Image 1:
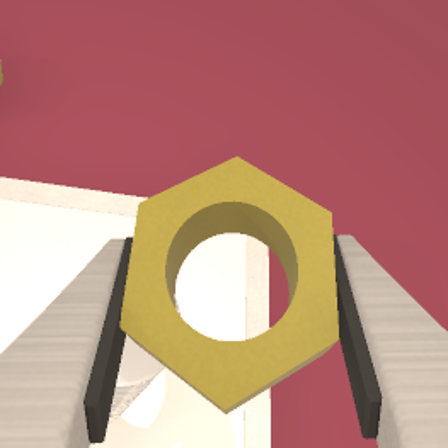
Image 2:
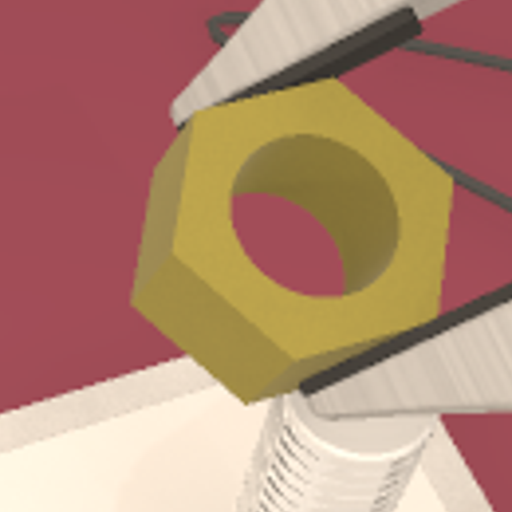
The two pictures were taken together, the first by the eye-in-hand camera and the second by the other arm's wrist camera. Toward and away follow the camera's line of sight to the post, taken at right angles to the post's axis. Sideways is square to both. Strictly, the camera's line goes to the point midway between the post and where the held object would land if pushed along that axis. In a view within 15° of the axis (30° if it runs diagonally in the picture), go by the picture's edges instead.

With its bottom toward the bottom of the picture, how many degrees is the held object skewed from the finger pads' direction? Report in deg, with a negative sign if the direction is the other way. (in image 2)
0
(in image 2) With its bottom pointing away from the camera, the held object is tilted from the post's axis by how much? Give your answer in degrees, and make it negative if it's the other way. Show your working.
Bottom at (264, 269)
10 mm back along its center line: (293, 238)
If it were straight, that would be at (279, 221)
The difference has a component of 9.5 px nearer to the camera
At about 6.71 px/mm, that's 9.5 / 6.71 = 1.4 mm
Its upper end leans asin(1.4 / 10) = 8° that way, so its bottom points further from the camera
=> 8
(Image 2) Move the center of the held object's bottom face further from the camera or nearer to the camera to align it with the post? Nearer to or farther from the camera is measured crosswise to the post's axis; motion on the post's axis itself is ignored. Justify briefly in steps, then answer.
Image 2: bottom at (264, 269), post at (361, 390)
Image 1: bottom at (232, 290), post at (127, 321)
Let g be the gap along the axis, d the offset away from image 2's camera, and s the offset to the right in image 2
s ≈ -15.8 mm
In image 2 it looks 9.7 mm out along the axis: 0.56 g + 0.83 d + 0.05 s = 9.7
In image 1 it looks 14.6 mm across the axis (right is positive): 0.92 d - 0.39 s = 14.6
Solving: g = 5.1 mm, d = 9.2 mm
=> nearer
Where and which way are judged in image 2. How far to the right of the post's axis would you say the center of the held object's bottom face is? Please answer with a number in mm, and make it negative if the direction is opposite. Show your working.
Bottom at (264, 269), post at (361, 390)
Gap along the axis ≈ 5.2 mm
Pushed straight on, it lands at (257, 292)
Its miss has a component of 129.8 px to the left
Scale that way ≈ 8.2 px/mm
Offset = 129.8 / 8.2 = 15.8 mm
=> -15.8
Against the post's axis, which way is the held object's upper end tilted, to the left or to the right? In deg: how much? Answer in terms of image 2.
13° right
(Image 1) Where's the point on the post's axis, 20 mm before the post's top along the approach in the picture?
(143, 289)
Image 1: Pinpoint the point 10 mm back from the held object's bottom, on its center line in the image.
(231, 277)
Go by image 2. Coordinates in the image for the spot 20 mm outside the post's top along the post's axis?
(398, 299)
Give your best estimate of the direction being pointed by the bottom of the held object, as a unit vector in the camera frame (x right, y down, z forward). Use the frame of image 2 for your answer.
[-0.15, 0.31, 0.94]
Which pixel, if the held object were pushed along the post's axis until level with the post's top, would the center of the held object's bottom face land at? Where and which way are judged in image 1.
(224, 298)
